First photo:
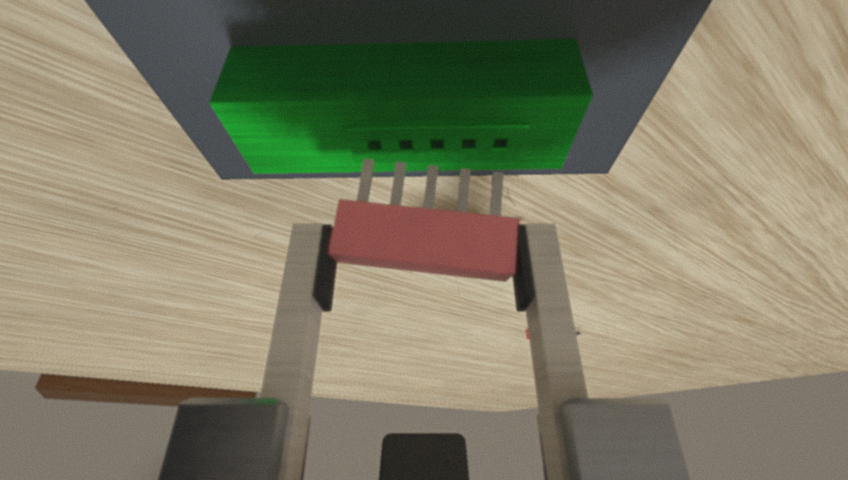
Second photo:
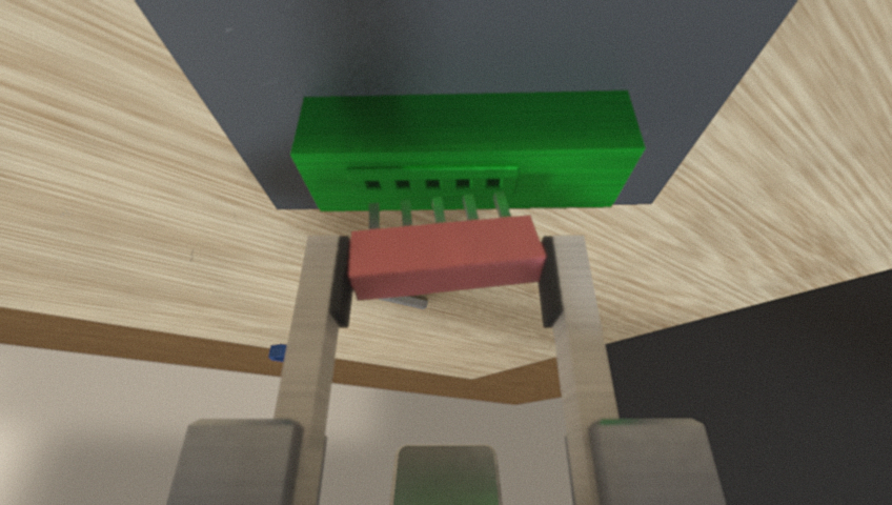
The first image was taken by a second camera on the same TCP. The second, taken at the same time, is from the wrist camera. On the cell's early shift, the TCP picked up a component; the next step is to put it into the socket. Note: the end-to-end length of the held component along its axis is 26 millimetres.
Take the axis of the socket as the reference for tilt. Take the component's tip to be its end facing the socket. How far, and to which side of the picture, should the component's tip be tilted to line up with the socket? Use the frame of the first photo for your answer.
7° to the left
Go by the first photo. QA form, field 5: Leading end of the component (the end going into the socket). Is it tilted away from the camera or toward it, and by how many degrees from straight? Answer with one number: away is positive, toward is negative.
-13°
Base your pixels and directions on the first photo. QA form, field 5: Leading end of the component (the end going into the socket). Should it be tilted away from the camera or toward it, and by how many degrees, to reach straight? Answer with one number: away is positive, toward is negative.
13°
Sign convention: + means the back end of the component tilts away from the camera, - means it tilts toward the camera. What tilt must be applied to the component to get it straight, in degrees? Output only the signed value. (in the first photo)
-13
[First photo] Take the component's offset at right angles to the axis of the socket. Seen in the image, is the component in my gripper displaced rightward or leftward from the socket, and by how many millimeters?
Leftward, 1.0 mm
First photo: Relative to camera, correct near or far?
Near
